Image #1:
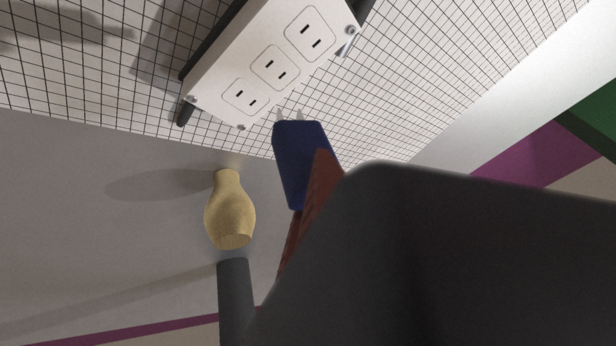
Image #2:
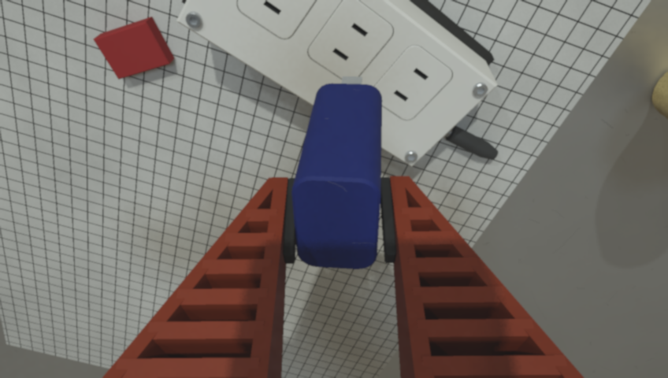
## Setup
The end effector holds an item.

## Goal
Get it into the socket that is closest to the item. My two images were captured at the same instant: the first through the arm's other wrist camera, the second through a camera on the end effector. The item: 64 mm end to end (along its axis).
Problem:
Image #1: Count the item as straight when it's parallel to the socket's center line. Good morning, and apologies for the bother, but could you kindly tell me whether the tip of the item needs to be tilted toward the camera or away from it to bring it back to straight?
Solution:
Toward
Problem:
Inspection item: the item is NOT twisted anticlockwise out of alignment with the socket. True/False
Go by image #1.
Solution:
False
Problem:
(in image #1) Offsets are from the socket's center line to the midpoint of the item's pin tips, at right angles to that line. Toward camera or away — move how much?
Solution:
0.7 mm toward the camera.
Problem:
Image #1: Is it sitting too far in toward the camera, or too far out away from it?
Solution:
Too far out away from it
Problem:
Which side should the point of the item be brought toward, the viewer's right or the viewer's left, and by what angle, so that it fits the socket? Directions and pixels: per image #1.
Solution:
The viewer's right, 4°
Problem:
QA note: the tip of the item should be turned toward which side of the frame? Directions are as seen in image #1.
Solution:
Right
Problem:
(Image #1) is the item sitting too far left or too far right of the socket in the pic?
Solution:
too far right
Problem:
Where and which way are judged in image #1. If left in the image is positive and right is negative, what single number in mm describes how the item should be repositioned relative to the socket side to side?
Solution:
+1.0 mm
